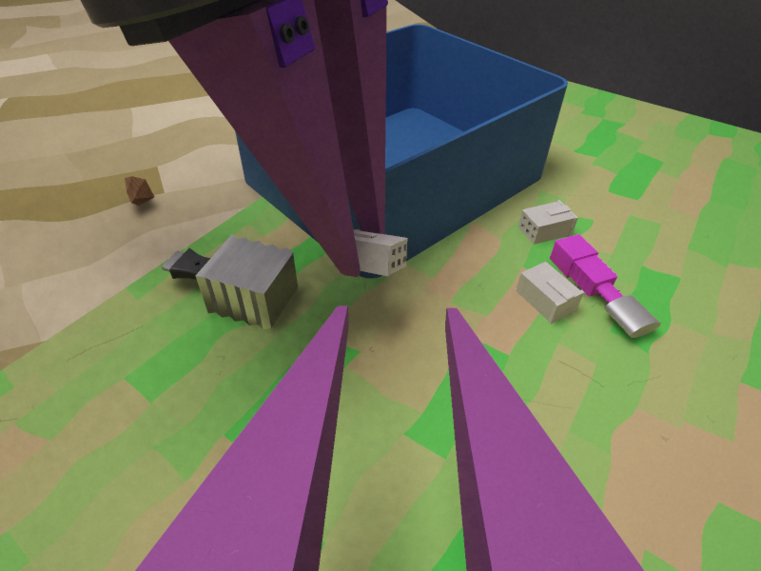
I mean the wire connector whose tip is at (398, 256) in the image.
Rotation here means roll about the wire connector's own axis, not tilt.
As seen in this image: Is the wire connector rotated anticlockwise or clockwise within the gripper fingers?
clockwise

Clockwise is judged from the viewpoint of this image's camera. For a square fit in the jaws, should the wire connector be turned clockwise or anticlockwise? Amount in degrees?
24 deg anticlockwise

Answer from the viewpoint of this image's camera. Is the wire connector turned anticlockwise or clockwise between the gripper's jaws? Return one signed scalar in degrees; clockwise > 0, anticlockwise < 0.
24

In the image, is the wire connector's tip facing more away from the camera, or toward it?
toward

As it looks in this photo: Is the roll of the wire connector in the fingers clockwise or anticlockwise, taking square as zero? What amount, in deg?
24 deg clockwise
